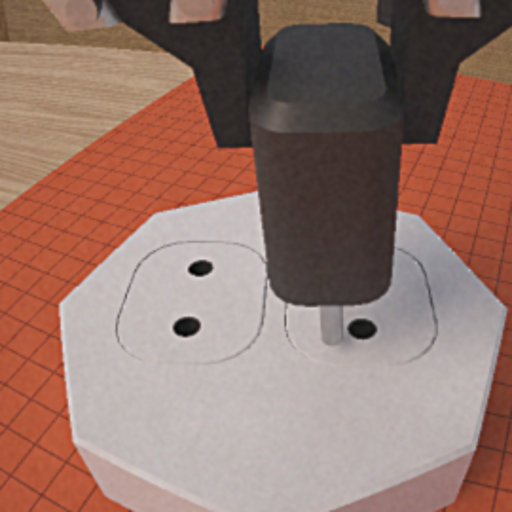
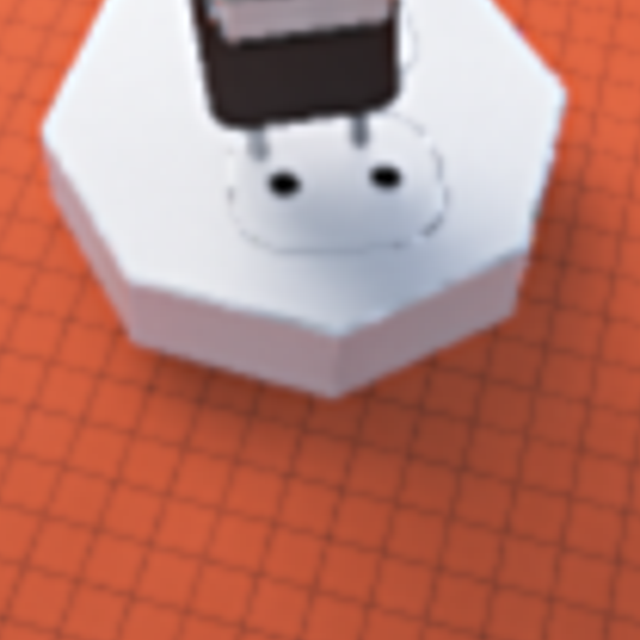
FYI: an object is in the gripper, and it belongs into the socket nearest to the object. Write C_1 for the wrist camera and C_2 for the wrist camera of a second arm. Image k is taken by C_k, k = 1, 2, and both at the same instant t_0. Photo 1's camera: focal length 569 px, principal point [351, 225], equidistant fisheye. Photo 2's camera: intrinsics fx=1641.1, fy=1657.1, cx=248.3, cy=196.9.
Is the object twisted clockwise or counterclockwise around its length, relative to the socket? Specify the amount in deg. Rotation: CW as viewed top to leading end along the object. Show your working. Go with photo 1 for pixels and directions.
Across its leading end, its midline runs from [321, 303] to [341, 302]
Matched to the socket, that would run from [321, 303] to [341, 302]
So it's rolled about 0°
Answer: 0 degrees

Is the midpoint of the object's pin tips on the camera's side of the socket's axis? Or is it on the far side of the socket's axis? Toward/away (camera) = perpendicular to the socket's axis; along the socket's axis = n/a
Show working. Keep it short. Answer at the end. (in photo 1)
Photo 1: leading end at [331, 303], socket at [359, 297]
Photo 2: leading end at [309, 147], socket at [335, 180]
Let g be the gap along the axis, d the offset away from photo 1's camera, and s the offset to the right in photo 1
s ≈ -6.0 mm
In photo 1 it looks -1.6 mm out along the axis: 0.74 g + 0.68 d + 0.02 s = -1.6
In photo 2 it looks -5.2 mm across the axis (right is positive): 1.0 d + 0.1 s = -5.2
Solving: g = 2.2 mm, d = -4.6 mm
Answer: camera's side

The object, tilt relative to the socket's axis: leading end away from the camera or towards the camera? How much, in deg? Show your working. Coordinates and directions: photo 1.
Leading end at [331, 303]
50 mm back along its center line: [326, 84]
If it were straight, that would be at [338, 72]
The difference has a component of 10.7 px towards the camera
At about 2.24 px/mm, that's 10.7 / 2.24 = 4.8 mm
Its top leans asin(4.8 / 50) = 6° that way, so its leading end points away from the camera
Answer: away, 6 degrees

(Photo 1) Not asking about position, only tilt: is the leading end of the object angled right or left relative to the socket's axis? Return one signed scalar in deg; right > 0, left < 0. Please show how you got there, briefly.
Leading end at [331, 303]
50 mm back along its center line: [326, 84]
If it were straight, that would be at [338, 72]
The difference has a component of 10.5 px left
At about 6.37 px/mm, that's 10.5 / 6.37 = 1.6 mm
Its top leans asin(1.6 / 50) = 2° that way, so its leading end points right
Answer: 2

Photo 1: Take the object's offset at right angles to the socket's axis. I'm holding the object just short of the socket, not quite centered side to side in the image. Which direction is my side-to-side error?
Leftward.

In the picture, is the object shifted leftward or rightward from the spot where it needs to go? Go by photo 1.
It's shifted leftward.
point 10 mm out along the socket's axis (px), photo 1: [362, 262]
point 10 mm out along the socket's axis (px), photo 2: [337, 146]
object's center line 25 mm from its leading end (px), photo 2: [299, 53]
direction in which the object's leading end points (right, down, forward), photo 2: [0.10, 0.62, 0.78]
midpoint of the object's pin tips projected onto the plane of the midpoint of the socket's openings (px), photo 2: [308, 155]
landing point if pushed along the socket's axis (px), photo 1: [330, 310]

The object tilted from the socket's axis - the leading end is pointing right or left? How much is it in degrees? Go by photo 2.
right, 6 degrees

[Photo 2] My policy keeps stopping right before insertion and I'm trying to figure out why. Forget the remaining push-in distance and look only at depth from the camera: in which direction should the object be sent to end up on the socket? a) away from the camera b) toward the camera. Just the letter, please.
b

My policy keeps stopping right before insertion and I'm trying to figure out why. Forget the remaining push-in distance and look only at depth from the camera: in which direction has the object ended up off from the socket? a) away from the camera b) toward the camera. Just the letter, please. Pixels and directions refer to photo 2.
a
